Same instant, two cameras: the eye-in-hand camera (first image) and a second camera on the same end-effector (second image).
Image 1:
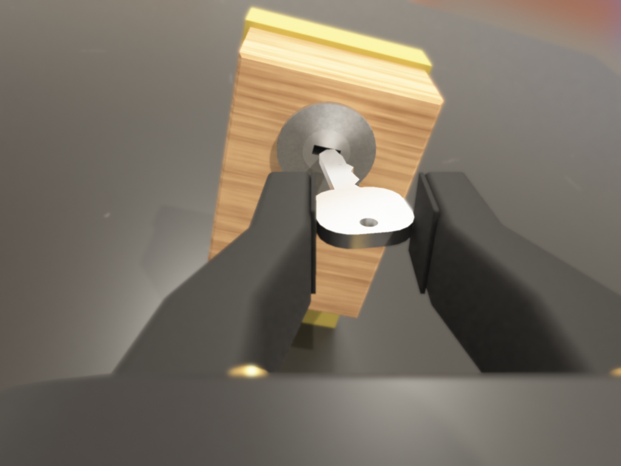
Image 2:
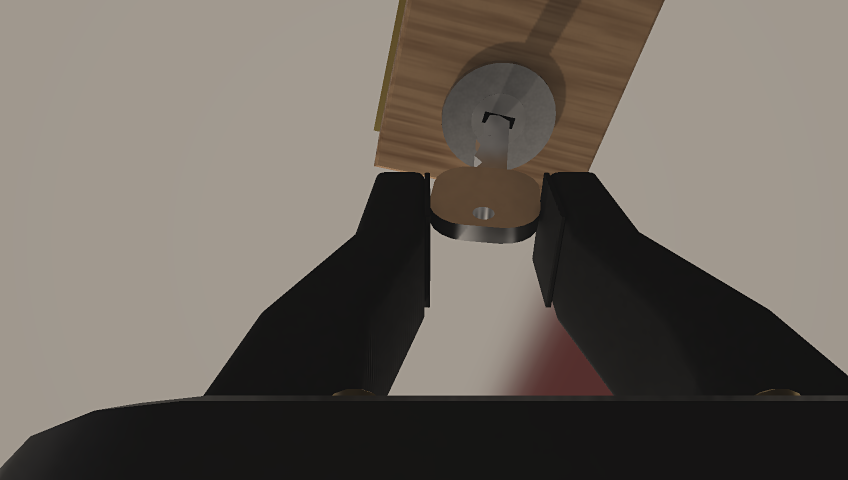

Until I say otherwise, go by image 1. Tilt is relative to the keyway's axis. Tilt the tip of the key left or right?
Right
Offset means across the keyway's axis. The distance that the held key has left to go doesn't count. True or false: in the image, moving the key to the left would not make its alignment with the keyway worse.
True
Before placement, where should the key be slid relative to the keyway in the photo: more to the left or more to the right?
It should be slid more to the left.
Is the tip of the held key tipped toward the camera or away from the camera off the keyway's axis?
away
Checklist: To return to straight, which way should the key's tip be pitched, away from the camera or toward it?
The tip should be pitched 3° toward the camera.
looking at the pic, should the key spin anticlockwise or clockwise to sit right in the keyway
clockwise
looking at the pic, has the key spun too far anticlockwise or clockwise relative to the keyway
anticlockwise
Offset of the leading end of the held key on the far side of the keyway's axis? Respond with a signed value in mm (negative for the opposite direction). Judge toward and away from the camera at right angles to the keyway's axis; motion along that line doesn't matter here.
0.3
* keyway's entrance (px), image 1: (326, 152)
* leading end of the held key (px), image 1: (330, 153)
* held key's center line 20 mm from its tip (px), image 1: (345, 183)
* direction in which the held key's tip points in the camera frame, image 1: [-0.15, -0.50, 0.85]
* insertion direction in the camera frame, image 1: [0.00, -0.57, 0.82]
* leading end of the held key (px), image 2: (494, 119)
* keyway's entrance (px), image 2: (498, 120)
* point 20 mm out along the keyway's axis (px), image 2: (509, 154)
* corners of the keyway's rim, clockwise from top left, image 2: (485, 111), (515, 118), (511, 129), (481, 122)
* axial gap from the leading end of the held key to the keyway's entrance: 0.4 mm
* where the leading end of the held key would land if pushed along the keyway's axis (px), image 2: (493, 119)
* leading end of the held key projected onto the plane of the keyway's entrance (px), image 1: (330, 153)
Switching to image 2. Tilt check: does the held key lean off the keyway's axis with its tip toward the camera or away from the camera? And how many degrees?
toward, 1°
